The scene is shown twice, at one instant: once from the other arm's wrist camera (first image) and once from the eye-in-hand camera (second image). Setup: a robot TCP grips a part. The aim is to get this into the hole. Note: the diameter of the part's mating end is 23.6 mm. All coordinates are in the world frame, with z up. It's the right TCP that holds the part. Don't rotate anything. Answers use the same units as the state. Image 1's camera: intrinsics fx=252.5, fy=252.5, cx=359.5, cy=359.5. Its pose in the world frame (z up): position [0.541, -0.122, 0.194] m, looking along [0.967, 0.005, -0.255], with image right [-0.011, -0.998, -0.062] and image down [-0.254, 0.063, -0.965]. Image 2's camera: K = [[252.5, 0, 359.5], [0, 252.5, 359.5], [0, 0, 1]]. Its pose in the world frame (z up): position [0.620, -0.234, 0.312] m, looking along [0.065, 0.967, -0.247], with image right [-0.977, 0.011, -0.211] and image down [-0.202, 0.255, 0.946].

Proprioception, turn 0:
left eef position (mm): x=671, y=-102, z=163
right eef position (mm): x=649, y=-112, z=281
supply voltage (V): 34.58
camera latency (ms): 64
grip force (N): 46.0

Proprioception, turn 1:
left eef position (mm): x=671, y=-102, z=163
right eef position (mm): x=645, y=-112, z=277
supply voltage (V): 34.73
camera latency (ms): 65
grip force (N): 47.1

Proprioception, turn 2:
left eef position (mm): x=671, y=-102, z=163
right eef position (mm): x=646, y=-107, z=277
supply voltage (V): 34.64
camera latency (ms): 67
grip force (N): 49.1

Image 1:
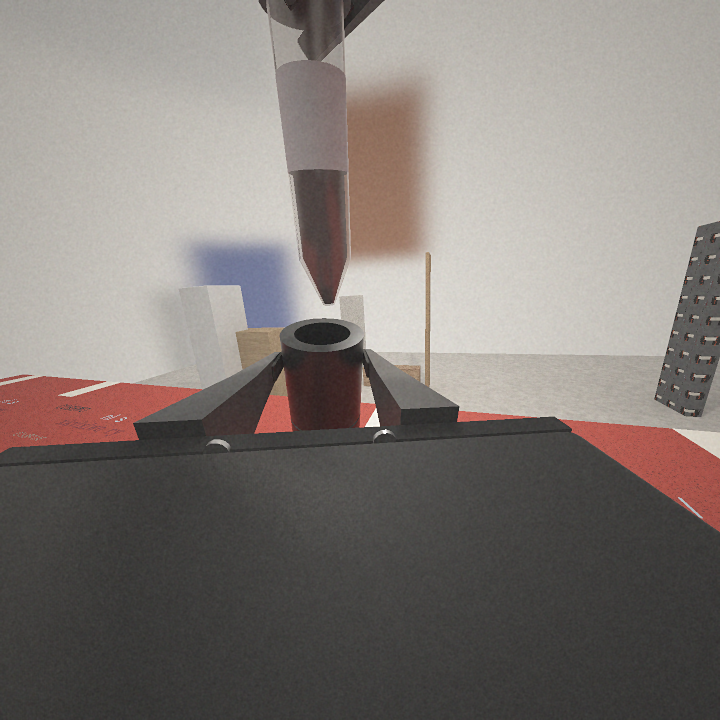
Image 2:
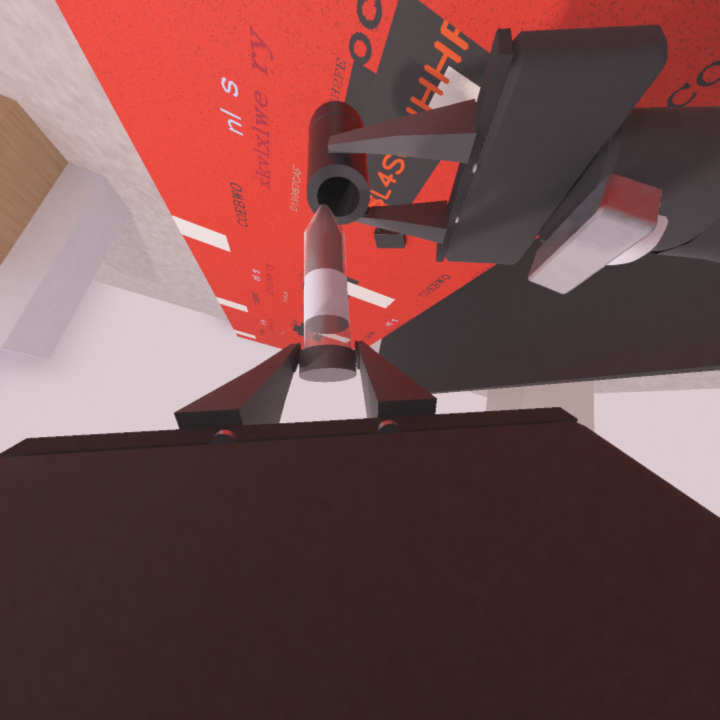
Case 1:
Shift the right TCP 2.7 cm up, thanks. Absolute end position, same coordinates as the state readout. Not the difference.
x=646, y=-107, z=304
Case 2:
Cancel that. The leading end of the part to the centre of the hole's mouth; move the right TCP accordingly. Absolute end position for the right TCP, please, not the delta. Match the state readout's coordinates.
x=640, y=-103, z=264
